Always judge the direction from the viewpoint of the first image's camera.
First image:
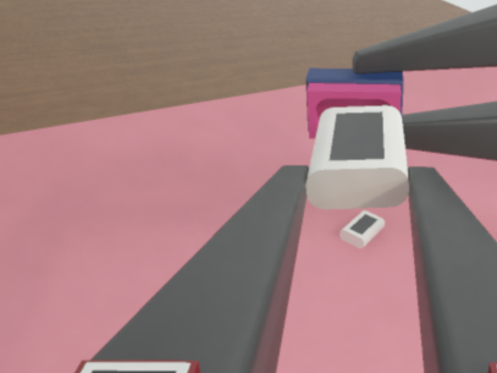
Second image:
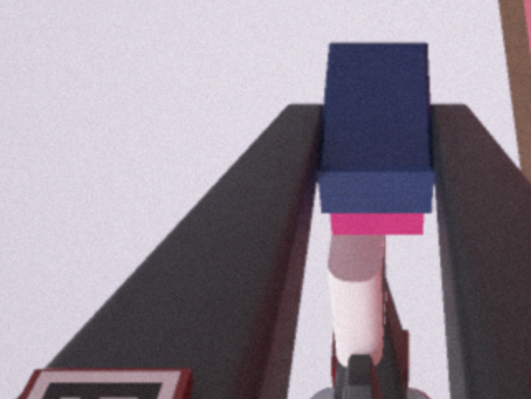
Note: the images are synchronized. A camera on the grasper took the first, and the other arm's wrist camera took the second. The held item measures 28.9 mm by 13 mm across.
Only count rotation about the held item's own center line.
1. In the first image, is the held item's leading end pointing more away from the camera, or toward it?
Away
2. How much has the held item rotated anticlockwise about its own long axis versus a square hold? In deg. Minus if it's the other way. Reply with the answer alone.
+3
